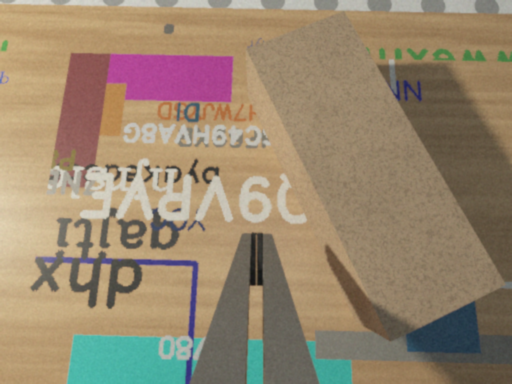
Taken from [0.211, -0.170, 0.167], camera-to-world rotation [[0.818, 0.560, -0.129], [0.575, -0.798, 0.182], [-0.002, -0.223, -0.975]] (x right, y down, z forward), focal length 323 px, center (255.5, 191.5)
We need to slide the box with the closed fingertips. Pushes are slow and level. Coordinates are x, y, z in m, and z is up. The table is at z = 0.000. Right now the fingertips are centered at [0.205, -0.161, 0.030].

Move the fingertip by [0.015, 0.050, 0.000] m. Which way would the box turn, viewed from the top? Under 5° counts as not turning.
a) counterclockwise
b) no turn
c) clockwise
b

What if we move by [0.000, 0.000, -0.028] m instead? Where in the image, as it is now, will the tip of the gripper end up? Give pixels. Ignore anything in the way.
[256, 244]

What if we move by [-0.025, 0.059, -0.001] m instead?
[286, 105]

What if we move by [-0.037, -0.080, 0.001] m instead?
[60, 356]

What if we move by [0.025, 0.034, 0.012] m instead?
[358, 202]

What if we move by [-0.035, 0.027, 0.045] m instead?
[214, 94]

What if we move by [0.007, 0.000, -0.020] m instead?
[268, 251]
